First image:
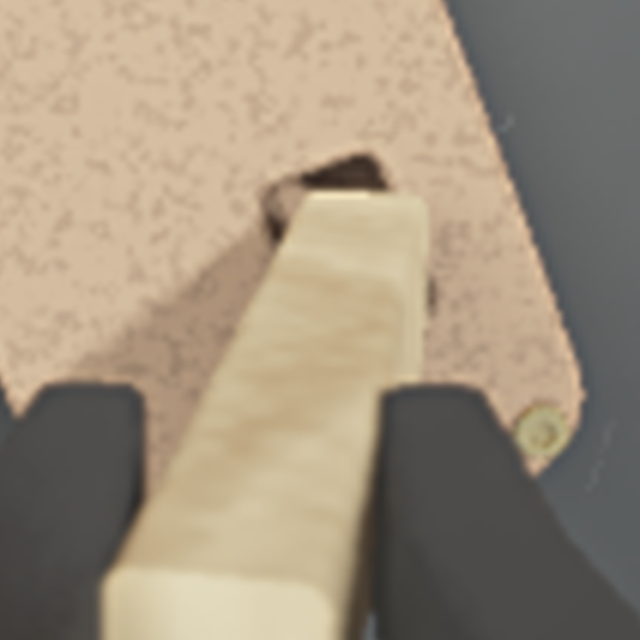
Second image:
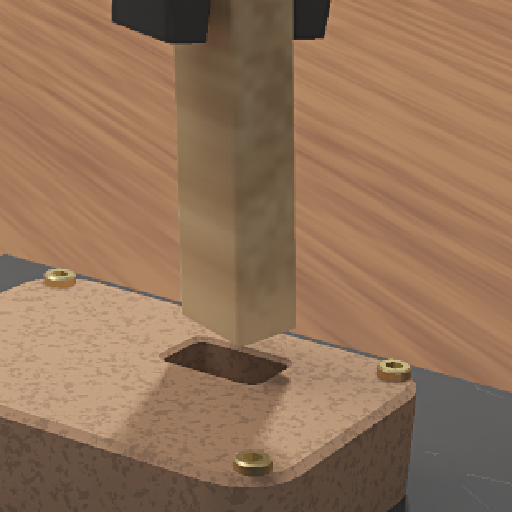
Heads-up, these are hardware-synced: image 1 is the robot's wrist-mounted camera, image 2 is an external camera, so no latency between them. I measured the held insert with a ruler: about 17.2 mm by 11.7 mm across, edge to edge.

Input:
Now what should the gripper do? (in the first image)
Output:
Swing the held insert's rear end 6.7° right, pivoting on its tip. Twist it 22.3° counterclockwise, as seen from its rear end. Move the held insert 1.5 mm left. Then guide it straight in.
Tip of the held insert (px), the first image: (363, 280)
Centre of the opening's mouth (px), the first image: (346, 254)
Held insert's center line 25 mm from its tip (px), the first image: (330, 379)
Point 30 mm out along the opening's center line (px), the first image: (347, 365)
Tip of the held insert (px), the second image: (238, 319)
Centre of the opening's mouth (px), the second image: (225, 359)
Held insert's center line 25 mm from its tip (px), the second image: (235, 174)
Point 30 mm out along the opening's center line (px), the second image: (239, 182)
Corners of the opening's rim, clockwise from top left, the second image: (158, 357), (200, 335), (292, 361), (253, 384)
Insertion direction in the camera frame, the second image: [-0.10, 0.96, 0.25]
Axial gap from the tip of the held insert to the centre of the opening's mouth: 6.8 mm
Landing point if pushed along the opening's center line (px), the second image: (235, 358)
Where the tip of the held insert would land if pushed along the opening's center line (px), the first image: (362, 258)
